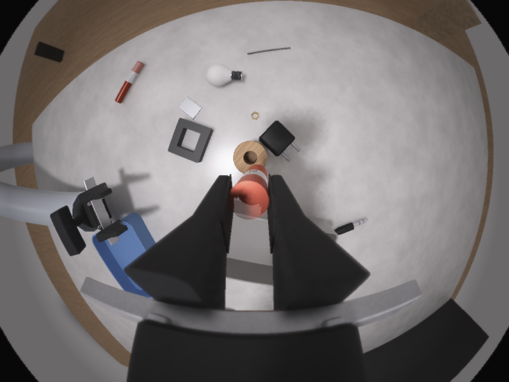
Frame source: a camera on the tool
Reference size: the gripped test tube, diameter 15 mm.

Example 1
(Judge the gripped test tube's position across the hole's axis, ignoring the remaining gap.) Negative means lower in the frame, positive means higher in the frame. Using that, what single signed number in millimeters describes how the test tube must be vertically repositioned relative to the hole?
+10 mm
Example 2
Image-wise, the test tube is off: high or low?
Low
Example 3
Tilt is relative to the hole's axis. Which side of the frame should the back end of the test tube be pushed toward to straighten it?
Right
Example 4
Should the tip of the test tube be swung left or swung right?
It should be swung left.
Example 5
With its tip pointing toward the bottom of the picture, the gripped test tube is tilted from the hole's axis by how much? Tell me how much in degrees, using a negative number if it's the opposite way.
-1
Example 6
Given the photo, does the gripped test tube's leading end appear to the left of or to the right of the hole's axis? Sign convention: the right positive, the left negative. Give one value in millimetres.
7
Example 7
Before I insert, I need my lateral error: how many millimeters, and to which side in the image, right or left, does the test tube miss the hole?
7 mm, right
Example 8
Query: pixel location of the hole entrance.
(250, 157)
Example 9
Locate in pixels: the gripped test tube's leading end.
(257, 173)
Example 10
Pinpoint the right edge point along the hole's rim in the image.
(257, 157)
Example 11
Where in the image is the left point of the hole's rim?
(243, 157)
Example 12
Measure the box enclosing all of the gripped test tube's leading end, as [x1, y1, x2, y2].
[248, 165, 266, 182]
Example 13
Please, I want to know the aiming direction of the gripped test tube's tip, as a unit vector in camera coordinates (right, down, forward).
[0.06, -0.23, 0.97]
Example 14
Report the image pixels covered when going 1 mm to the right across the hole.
0.9
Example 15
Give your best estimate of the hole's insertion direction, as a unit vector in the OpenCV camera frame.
[0.00, -0.22, 0.98]
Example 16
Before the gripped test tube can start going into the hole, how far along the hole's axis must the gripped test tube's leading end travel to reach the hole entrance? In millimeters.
Hard to tell when looking along the axis: about 55 to 77 mm. A side view would settle it.
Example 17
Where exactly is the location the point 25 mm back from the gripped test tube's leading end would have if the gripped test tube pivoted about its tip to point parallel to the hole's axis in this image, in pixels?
(258, 178)
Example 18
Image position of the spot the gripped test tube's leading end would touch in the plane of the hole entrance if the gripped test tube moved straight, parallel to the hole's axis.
(256, 166)
